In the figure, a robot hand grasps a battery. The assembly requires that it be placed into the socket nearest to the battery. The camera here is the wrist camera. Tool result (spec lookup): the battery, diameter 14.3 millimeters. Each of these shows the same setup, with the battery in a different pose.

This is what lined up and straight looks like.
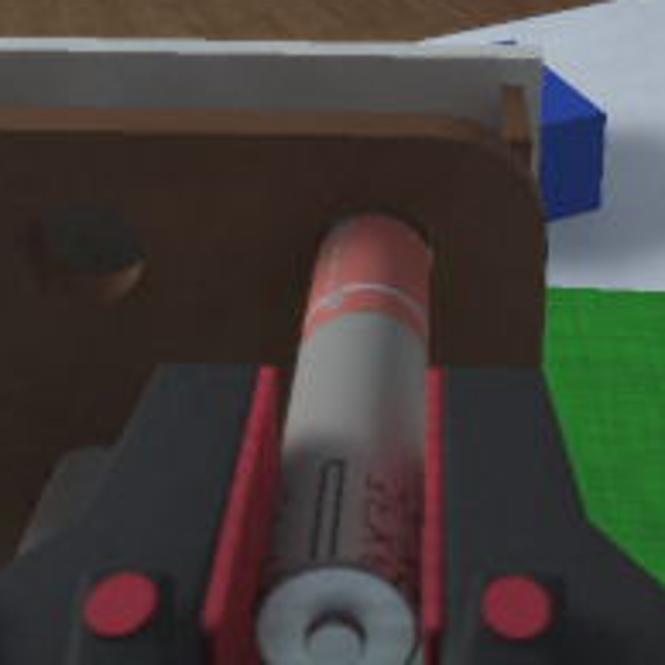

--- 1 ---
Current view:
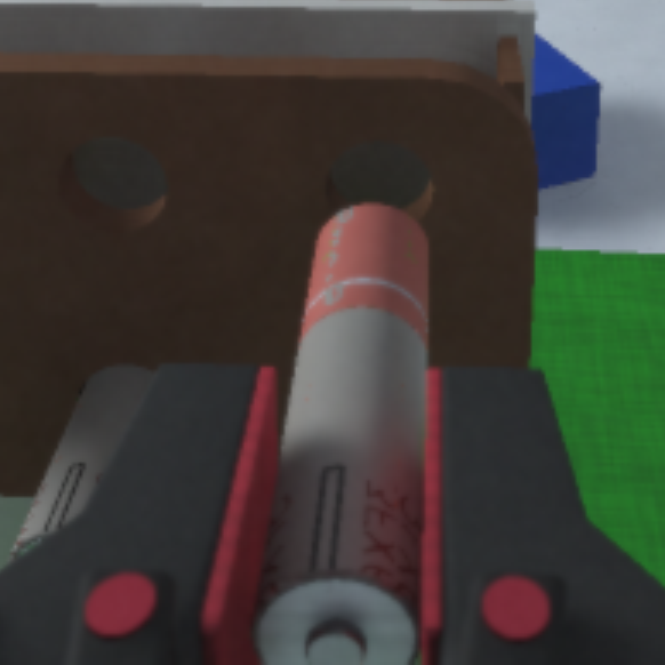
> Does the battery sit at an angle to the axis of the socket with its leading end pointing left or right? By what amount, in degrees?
0.2° left
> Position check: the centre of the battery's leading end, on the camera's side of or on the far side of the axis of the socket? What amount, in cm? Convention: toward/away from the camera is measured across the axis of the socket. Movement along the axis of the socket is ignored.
0.0 cm
